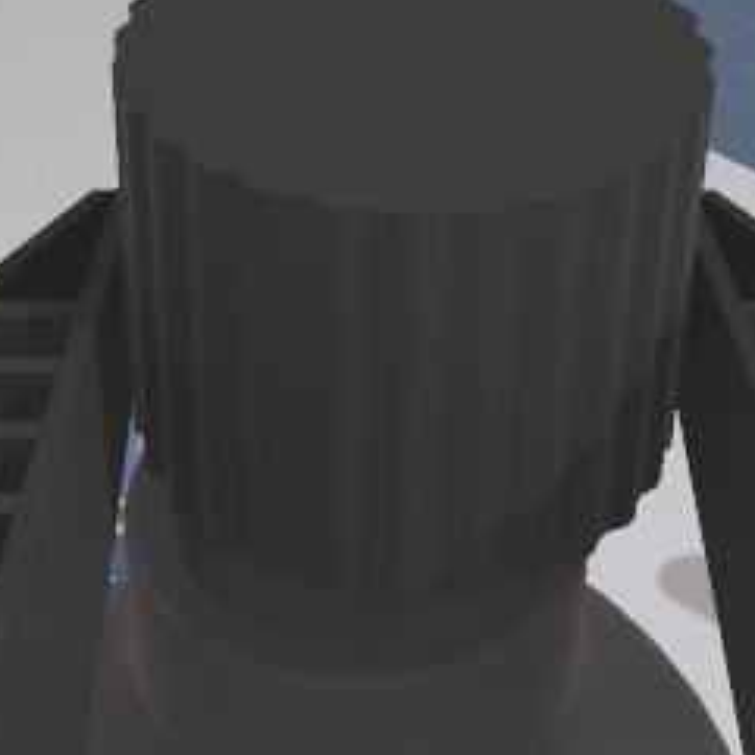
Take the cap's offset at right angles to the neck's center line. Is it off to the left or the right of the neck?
right
